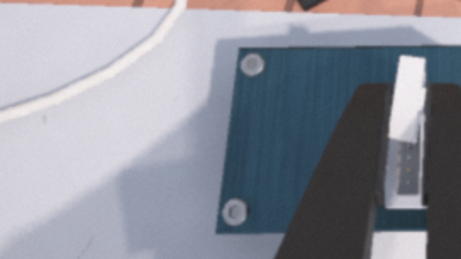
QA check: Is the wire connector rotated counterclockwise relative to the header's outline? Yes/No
No
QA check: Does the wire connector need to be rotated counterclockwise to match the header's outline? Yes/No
Yes
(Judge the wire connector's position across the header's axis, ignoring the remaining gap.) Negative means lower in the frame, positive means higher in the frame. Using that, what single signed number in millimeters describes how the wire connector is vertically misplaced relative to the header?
+12.8 mm
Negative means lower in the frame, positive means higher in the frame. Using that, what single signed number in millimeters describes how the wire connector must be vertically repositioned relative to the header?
-12.8 mm
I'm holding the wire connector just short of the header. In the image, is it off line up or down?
up
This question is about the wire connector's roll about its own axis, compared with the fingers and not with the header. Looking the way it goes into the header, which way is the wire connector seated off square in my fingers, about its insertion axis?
Clockwise
